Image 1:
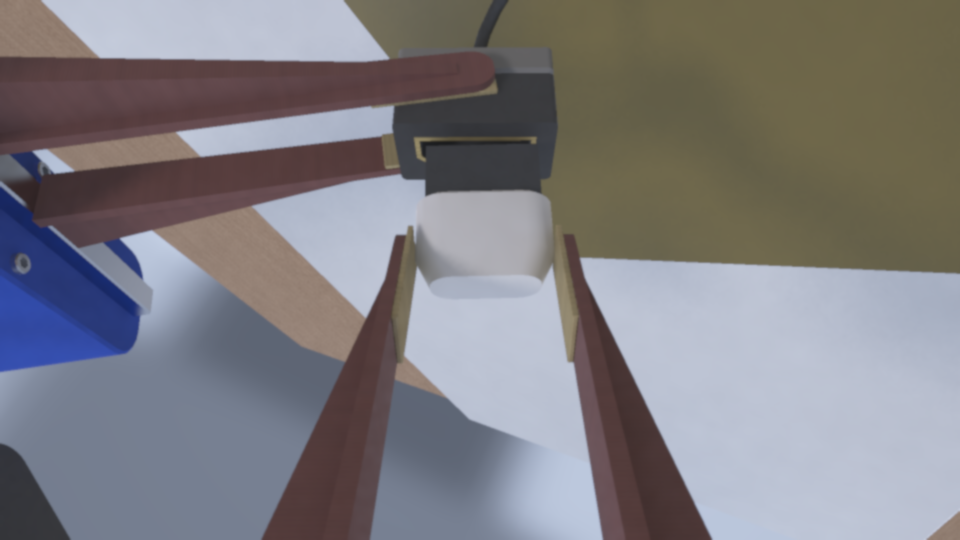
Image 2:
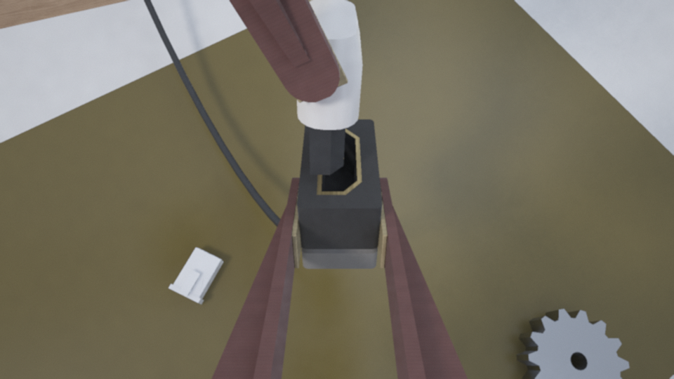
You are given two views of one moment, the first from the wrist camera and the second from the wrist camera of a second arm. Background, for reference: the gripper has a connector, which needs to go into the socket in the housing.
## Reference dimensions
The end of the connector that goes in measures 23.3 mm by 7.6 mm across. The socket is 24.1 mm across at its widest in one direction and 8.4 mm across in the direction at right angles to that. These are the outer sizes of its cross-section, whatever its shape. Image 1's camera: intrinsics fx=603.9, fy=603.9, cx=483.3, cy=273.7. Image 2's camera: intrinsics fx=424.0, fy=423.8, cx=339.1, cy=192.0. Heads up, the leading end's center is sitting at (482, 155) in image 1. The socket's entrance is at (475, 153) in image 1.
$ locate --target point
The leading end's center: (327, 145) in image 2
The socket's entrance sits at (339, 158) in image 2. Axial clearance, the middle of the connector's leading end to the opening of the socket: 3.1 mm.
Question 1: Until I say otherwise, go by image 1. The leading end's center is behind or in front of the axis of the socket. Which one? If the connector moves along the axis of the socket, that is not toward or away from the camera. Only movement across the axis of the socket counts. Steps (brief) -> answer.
Image 1: leading end at (482, 155), socket at (475, 153)
Image 2: leading end at (327, 145), socket at (339, 158)
Let g be the gap along the axis, d the offset away from image 1's camera, and s the offset to the right in image 1
s ≈ 1.4 mm
In image 1 it looks 0.5 mm out along the axis: 0.77 g + 0.64 d = 0.5
In image 2 it looks -2.9 mm across the axis (right is positive): 1.0 d + 0.01 s = -2.9
Solving: g = 3.1 mm, d = -2.9 mm
=> In front
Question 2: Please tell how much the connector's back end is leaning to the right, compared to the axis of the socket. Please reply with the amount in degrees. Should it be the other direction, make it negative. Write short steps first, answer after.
Leading end at (482, 155)
30 mm back along its center line: (485, 281)
If it were straight, that would be at (482, 278)
The difference has a component of 3.3 px to the right
At about 5.23 px/mm, that's 3.3 / 5.23 = 0.6 mm
Its back end leans asin(0.6 / 30) = 1° that way, so its leading end points to the left
=> 1
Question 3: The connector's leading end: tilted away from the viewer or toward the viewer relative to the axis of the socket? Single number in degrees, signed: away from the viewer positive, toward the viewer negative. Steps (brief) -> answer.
If it were straight, the connector would be seen about 50° from end-on
It's seen about 52° from end-on
Its back end leans 52 - 50 = 2° away from the viewer, so its leading end points toward the viewer
=> -2
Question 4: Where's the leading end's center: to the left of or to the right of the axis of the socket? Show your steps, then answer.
Leading end at (482, 155), socket at (475, 153)
Gap along the axis ≈ 3.1 mm
Pushed straight in, it lands at (481, 144)
Its miss has a component of 6.3 px to the right
Scale that way ≈ 4.57 px/mm
Offset = 6.3 / 4.57 = 1.4 mm
=> Right
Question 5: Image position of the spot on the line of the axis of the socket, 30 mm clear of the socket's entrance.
(475, 272)
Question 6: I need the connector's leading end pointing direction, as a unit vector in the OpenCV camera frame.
[-0.02, -0.89, 0.45]
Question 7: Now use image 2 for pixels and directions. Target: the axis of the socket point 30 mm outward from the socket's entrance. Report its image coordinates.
(339, 43)
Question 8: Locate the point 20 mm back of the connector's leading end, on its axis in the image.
(329, 70)
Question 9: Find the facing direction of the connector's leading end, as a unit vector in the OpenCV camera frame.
[-0.04, 0.73, 0.68]
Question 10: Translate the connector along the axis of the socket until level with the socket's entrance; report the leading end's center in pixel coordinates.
(328, 155)
